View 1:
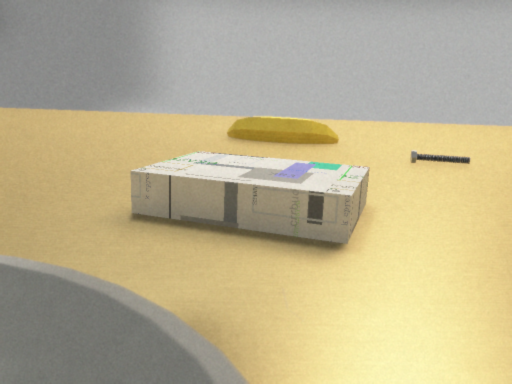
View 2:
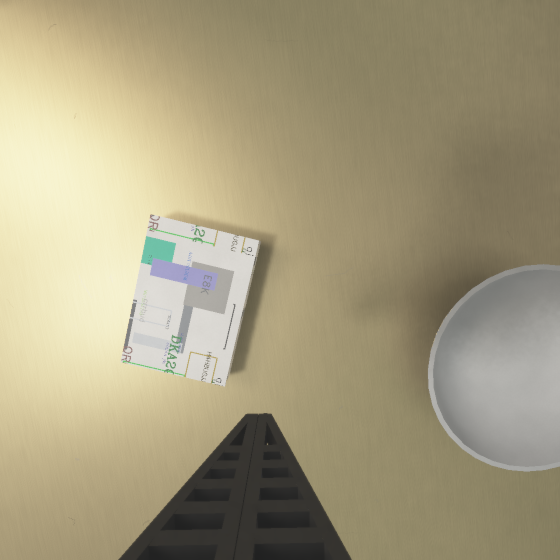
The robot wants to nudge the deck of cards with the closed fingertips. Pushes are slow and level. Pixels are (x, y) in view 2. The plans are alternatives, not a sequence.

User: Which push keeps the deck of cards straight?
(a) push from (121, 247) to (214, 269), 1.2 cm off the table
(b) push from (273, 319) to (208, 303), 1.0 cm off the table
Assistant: (b)
